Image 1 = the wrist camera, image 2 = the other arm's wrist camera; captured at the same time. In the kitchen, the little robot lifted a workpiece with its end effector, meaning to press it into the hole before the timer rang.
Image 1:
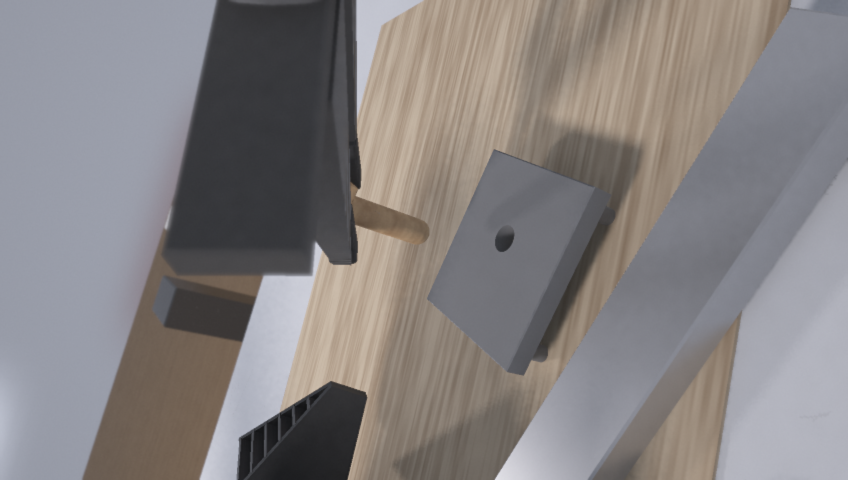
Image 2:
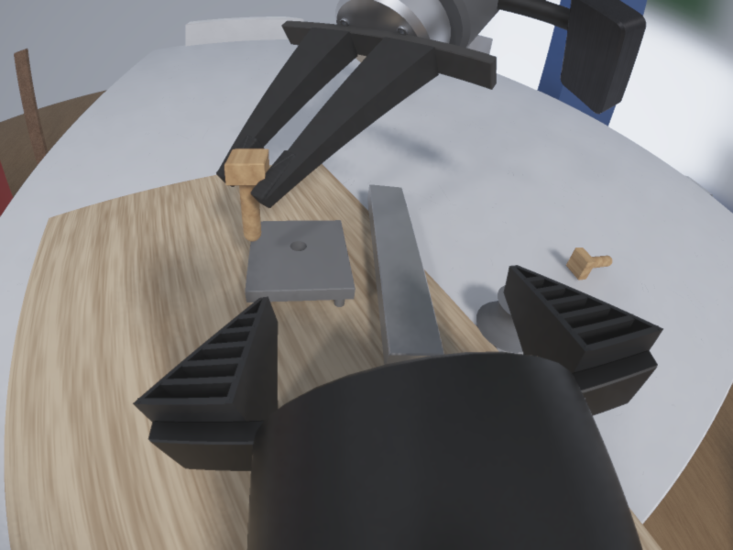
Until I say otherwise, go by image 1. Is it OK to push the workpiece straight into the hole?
Not yet. Shift the workpiece 7.0 mm up in the image and 22.1 mm toward the camera. Then push it straight in.
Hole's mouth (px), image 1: (504, 238)
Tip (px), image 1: (427, 235)
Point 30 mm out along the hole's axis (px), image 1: (422, 207)
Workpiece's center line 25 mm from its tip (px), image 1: (358, 211)
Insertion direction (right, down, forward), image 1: [0.80, 0.27, 0.53]
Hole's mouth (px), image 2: (298, 246)
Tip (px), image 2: (253, 239)
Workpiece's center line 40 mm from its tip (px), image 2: (247, 157)
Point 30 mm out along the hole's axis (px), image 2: (299, 192)
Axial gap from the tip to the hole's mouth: 11.8 mm
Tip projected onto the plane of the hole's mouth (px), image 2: (255, 259)
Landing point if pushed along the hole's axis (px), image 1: (456, 245)
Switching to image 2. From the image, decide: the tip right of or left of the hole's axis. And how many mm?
Left, 21.4 mm
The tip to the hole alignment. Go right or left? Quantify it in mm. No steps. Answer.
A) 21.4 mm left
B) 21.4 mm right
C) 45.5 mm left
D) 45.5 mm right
B
